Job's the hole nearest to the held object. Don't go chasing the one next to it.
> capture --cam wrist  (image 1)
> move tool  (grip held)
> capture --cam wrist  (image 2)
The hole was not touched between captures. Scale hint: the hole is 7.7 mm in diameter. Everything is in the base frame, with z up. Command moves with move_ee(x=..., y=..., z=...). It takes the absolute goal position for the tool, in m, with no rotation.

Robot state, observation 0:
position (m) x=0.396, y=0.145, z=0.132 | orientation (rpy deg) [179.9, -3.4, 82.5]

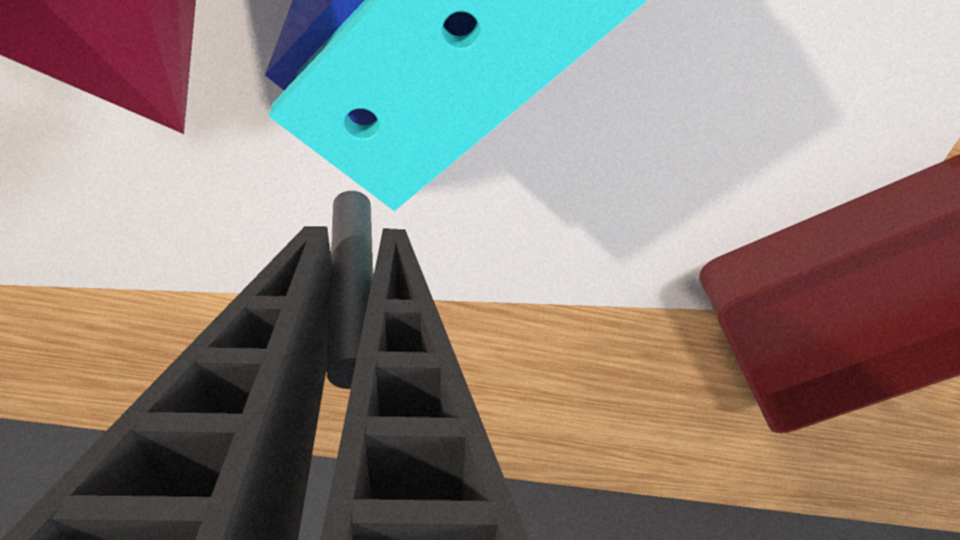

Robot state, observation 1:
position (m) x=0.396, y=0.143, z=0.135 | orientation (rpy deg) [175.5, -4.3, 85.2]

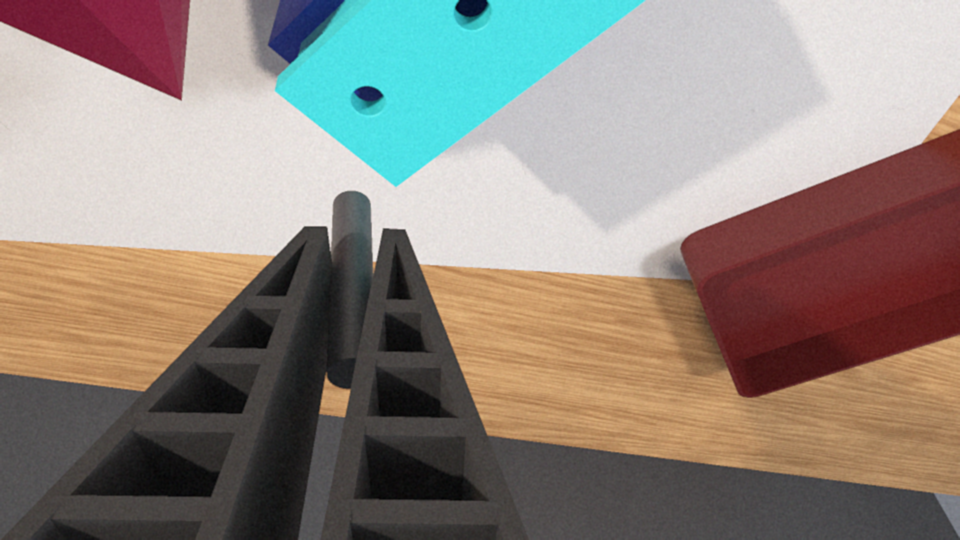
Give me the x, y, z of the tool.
x=0.396, y=0.143, z=0.135

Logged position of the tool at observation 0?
x=0.396, y=0.145, z=0.132

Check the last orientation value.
[175.5, -4.3, 85.2]
